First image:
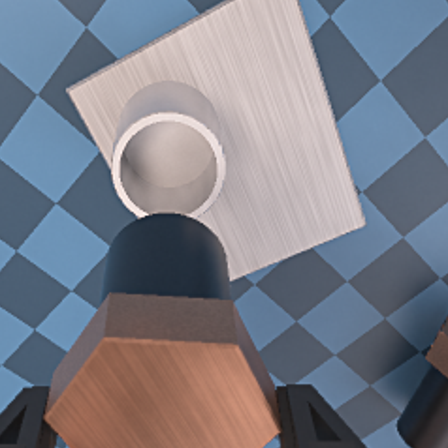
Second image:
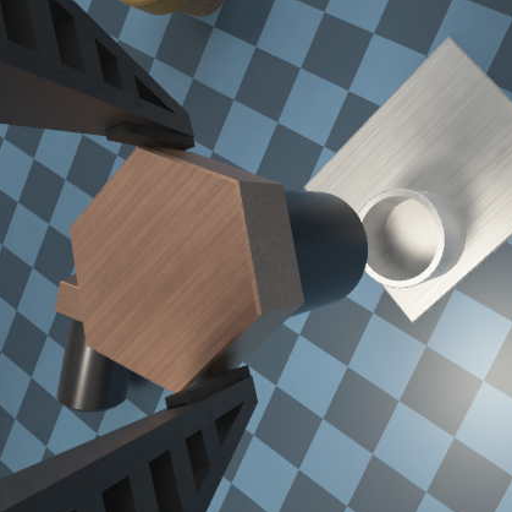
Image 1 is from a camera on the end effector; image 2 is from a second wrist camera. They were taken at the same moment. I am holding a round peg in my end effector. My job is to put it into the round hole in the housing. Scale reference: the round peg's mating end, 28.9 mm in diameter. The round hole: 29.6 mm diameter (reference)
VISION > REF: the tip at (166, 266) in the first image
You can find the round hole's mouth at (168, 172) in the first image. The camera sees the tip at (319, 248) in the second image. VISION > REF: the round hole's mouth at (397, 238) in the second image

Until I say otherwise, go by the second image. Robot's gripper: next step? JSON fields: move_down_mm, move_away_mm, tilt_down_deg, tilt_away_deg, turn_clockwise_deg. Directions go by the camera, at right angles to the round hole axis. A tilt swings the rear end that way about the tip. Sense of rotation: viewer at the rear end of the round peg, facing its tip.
{"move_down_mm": 0.0, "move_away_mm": -0.2, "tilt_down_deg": 0, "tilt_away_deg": 0, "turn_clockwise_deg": 0}
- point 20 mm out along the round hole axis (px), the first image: (167, 201)
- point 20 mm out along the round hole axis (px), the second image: (374, 241)
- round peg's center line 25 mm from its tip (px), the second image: (263, 255)
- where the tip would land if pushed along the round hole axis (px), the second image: (397, 238)
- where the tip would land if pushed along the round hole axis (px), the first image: (168, 171)
